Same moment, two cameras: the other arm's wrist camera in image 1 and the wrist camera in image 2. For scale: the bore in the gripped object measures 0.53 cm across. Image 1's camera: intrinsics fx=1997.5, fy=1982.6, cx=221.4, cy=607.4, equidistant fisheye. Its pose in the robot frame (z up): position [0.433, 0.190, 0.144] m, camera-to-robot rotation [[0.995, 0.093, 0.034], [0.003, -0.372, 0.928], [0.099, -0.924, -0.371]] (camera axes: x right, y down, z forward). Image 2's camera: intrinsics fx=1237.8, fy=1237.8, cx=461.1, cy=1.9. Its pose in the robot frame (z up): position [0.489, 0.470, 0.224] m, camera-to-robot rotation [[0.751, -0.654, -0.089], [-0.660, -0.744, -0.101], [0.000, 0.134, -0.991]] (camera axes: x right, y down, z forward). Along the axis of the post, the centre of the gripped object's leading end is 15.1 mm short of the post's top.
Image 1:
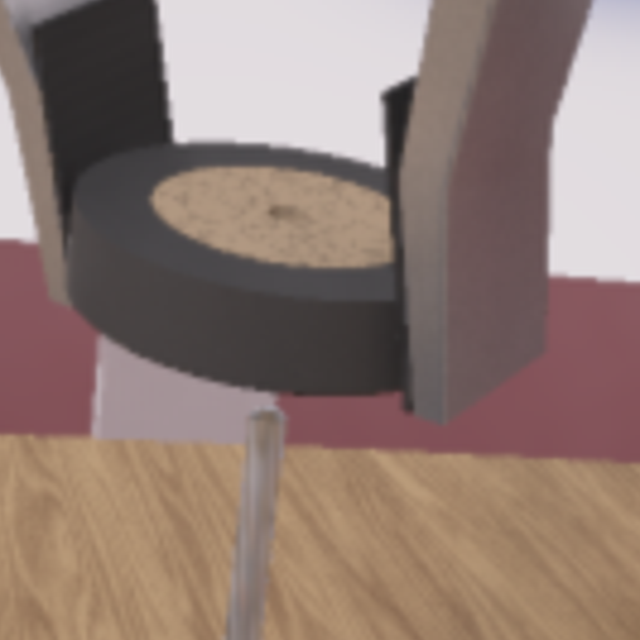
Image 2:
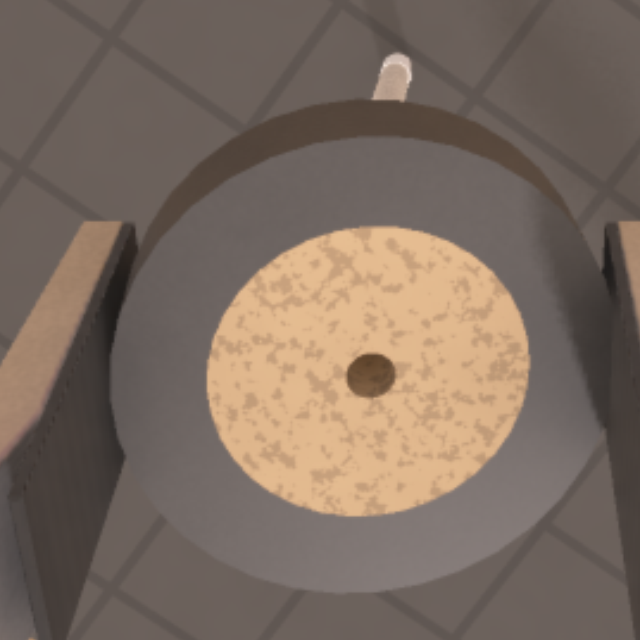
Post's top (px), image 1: x=269, y=407
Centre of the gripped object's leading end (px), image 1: x=274, y=305
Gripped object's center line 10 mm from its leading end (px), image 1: x=285, y=233
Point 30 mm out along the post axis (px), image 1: x=294, y=184
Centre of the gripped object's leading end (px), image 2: x=363, y=317
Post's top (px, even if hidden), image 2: x=351, y=236
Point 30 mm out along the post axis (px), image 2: x=325, y=330
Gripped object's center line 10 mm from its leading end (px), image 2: x=369, y=362
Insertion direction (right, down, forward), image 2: [0.00, -0.13, 0.99]
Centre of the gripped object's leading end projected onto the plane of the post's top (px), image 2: x=373, y=271
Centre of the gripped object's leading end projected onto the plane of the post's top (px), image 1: x=262, y=418
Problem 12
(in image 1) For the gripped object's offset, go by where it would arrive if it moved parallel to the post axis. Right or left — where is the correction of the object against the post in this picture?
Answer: Right
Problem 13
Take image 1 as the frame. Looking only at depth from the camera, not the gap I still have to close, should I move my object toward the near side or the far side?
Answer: Toward the far side.
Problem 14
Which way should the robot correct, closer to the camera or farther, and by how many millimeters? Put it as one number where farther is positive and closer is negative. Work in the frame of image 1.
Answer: +5 mm
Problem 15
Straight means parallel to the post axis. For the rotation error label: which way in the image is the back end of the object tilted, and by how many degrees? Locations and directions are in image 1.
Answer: Right, 2.1°
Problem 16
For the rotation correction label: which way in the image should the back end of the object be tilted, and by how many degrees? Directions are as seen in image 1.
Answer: Left, 2.1°
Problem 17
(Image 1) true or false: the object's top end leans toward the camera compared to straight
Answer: true
